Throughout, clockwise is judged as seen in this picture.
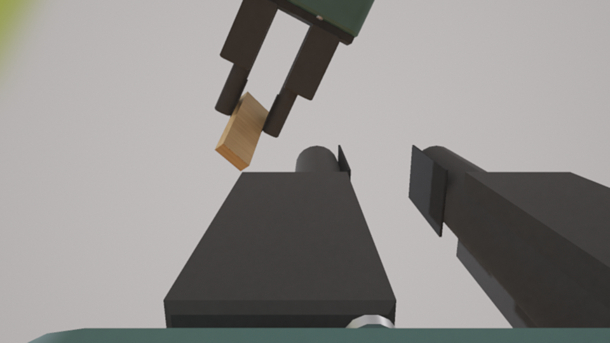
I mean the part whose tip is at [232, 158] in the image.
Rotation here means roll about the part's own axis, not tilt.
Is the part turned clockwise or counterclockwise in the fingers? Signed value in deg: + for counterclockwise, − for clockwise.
-23
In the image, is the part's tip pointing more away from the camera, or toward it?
Toward
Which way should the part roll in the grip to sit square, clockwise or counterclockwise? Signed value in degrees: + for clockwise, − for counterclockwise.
-23
